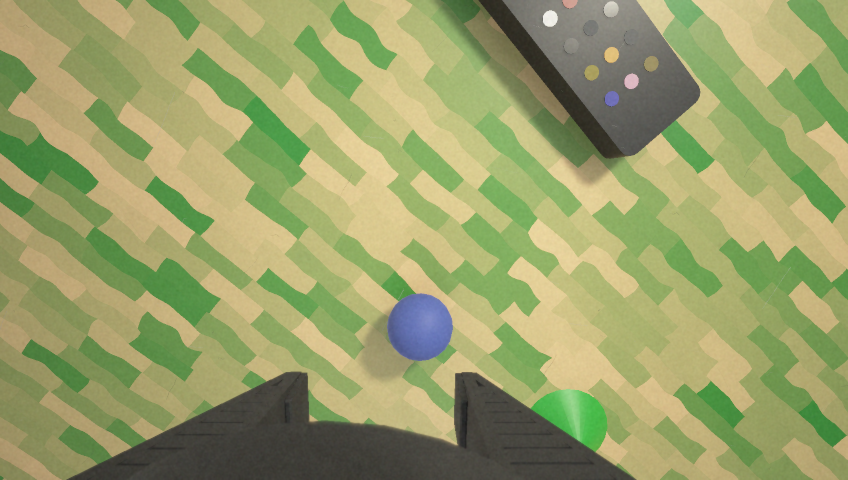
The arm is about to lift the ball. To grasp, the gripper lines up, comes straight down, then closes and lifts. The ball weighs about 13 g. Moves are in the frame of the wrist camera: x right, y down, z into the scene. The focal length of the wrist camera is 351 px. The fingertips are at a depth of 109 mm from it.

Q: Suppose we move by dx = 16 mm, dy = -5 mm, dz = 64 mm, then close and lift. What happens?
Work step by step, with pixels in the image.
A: Open fingertips: (384, 327) and (475, 328)
Their height above the table: 32 mm
Way in: clear.
The fingers overlap it by 3 mm from their tips.
They meet a corner or a slope.
That's too steep for friction to hold.
Answer: It slips out of the fingers as they lift.

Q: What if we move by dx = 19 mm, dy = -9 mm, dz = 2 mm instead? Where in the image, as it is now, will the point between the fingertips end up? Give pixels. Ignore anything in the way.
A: (442, 366)

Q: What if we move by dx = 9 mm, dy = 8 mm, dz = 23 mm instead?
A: (413, 391)
